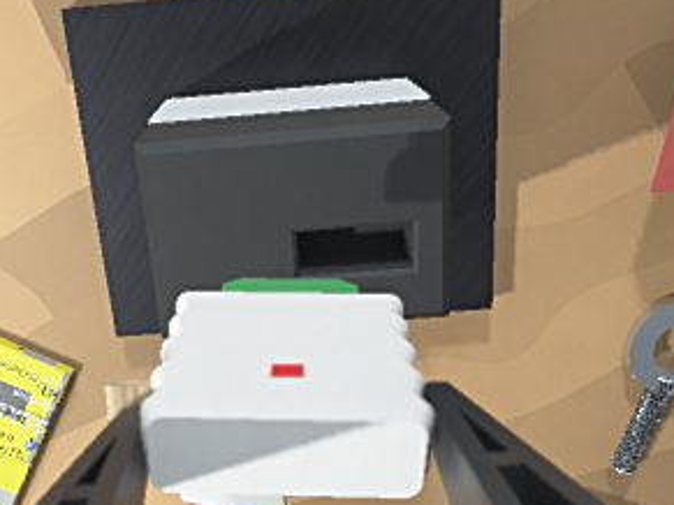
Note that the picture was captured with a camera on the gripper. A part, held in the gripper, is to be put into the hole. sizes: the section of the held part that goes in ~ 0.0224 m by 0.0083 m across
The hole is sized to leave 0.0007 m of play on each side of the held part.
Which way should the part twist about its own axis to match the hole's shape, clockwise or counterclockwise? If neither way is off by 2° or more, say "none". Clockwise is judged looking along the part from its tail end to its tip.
counterclockwise

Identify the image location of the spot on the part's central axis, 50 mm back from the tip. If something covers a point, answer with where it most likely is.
(285, 447)

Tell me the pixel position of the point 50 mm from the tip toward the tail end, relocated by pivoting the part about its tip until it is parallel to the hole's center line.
(298, 438)

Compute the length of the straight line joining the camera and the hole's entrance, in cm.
17.4 cm

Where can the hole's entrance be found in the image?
(355, 251)

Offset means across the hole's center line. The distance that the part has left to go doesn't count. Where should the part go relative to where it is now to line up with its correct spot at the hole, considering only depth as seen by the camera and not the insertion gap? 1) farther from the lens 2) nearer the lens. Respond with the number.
1

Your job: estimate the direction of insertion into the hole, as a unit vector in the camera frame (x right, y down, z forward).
[0.02, -0.41, 0.91]

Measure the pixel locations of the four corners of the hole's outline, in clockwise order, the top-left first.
(295, 233), (413, 223), (414, 268), (299, 277)

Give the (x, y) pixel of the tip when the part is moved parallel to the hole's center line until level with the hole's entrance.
(287, 250)

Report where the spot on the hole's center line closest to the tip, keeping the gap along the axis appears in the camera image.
(369, 296)

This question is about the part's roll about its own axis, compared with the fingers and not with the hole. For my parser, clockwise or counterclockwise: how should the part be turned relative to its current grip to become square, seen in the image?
counterclockwise

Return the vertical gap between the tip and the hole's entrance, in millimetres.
26.6 mm

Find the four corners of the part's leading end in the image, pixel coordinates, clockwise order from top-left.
(241, 278), (338, 279), (337, 312), (242, 311)

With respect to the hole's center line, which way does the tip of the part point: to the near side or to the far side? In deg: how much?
near side, 1°

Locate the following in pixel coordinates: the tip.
(289, 295)

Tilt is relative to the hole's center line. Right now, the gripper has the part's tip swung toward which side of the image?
Right

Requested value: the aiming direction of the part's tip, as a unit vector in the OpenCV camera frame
[0.04, -0.43, 0.90]
